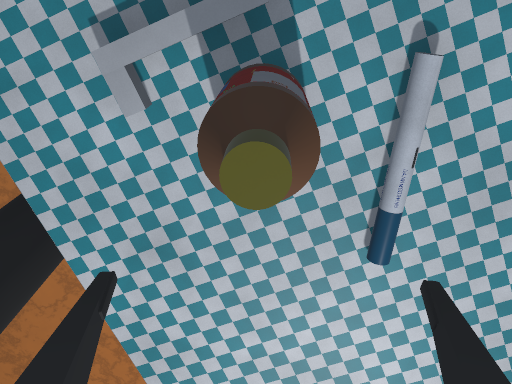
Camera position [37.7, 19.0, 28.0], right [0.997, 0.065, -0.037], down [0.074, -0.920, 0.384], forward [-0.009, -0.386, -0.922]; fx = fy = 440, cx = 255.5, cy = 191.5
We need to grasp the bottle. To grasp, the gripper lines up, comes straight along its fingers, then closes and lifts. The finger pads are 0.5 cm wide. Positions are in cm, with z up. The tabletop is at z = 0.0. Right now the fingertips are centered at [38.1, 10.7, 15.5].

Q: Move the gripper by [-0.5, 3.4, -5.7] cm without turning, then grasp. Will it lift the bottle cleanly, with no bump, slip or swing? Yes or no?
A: Yes

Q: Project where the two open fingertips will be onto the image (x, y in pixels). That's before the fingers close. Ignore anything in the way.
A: [144, 132] and [385, 137]
